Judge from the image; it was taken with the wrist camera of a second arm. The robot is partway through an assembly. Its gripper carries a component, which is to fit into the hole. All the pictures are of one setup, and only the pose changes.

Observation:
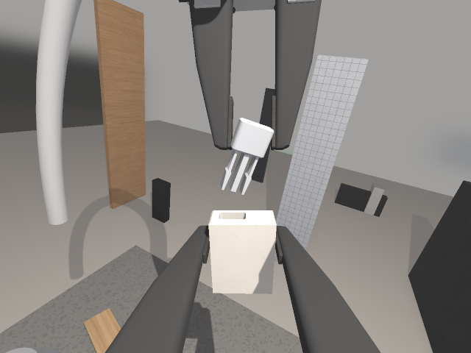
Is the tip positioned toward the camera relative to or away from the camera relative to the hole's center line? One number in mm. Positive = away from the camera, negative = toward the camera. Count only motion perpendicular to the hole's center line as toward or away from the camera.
0.4

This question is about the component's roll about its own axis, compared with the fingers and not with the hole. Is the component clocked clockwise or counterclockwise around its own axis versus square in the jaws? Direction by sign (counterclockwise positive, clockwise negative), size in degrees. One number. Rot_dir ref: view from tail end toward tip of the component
15

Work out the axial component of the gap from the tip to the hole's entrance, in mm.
19.5 mm

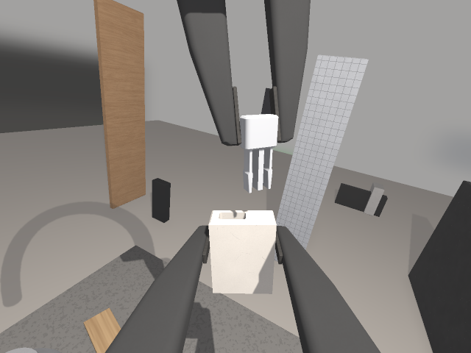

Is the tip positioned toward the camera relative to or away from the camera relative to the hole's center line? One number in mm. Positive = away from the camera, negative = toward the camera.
-3.1

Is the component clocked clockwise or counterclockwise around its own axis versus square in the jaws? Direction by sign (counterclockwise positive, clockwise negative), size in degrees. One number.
12

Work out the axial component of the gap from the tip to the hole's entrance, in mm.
21.8 mm

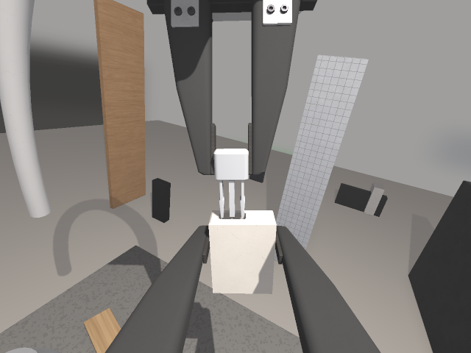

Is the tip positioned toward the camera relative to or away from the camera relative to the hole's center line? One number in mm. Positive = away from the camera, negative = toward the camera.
0.0

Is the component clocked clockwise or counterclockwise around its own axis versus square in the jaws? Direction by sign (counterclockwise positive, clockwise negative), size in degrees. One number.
0

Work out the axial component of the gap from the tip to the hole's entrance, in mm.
0.8 mm

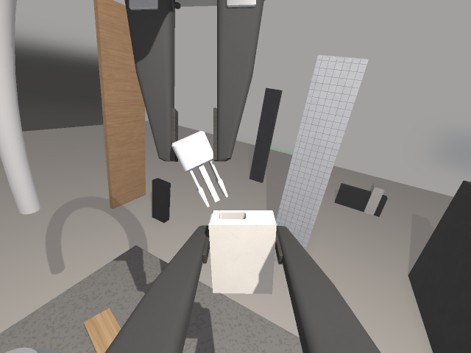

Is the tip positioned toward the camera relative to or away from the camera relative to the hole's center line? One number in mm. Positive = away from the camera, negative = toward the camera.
0.8

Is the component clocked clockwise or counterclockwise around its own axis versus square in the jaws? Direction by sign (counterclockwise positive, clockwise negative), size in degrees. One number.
21

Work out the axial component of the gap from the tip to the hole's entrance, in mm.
12.0 mm

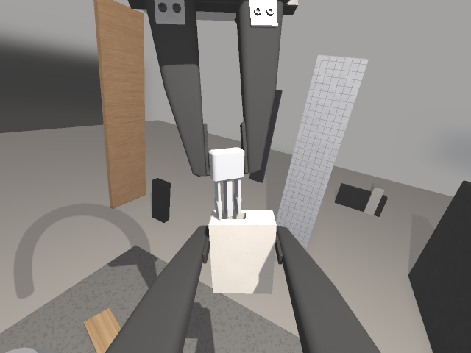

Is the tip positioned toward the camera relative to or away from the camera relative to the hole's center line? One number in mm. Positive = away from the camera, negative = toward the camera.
0.0

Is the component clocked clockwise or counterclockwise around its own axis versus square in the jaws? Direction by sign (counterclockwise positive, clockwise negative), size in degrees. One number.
12

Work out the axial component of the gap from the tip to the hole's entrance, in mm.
1.0 mm

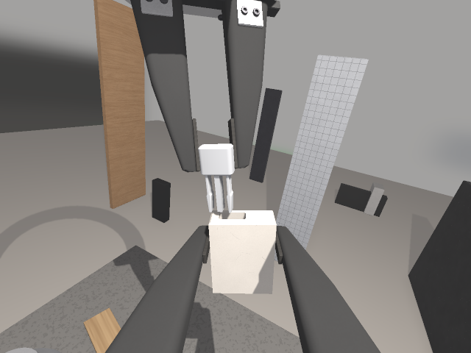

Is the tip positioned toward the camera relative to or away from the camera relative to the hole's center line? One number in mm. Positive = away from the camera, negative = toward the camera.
2.6

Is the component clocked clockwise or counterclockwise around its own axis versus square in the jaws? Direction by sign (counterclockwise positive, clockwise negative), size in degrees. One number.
-28

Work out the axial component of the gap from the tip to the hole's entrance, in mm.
3.5 mm

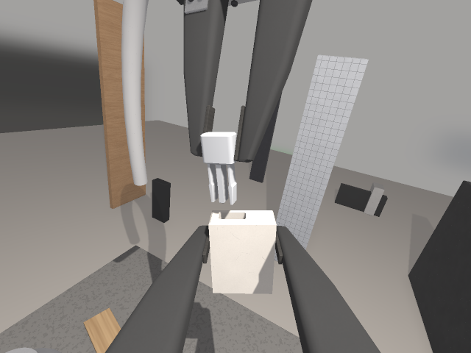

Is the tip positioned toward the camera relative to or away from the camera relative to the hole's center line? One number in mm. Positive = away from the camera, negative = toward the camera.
0.3

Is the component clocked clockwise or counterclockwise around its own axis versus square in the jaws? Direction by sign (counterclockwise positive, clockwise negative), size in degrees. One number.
5

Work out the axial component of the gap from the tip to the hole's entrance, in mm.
11.4 mm

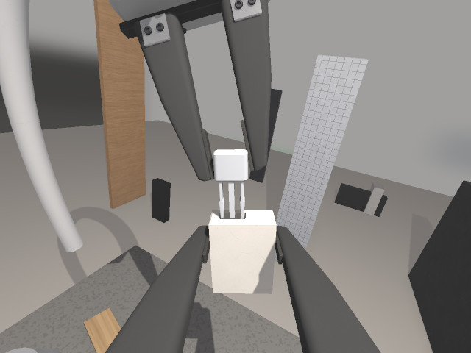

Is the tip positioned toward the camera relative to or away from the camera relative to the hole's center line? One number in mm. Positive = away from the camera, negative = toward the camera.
0.0

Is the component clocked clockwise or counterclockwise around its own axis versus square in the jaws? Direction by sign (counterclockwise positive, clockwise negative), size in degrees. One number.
0

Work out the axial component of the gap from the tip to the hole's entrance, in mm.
0.2 mm
